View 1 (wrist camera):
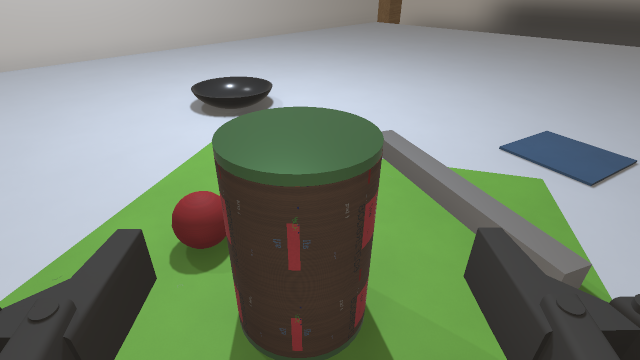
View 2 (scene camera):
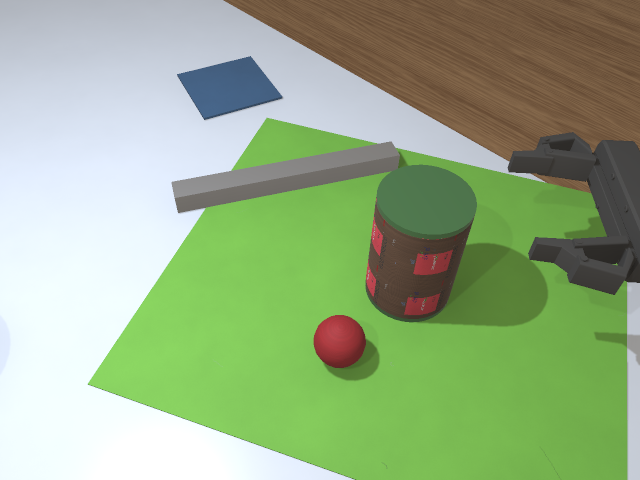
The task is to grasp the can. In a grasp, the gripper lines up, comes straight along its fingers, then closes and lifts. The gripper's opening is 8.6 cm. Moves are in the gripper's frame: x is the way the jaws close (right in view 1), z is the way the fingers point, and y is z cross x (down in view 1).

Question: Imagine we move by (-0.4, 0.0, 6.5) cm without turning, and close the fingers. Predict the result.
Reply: It's held firmly, and lifts cleanly.

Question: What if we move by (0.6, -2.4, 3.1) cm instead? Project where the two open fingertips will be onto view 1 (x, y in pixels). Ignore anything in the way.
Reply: (191, 126) and (468, 127)

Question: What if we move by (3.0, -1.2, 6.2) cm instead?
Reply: (280, 126) and (490, 126)

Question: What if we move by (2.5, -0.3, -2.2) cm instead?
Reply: (226, 315) and (630, 311)

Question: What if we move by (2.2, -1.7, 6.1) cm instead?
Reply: (257, 116) and (472, 116)
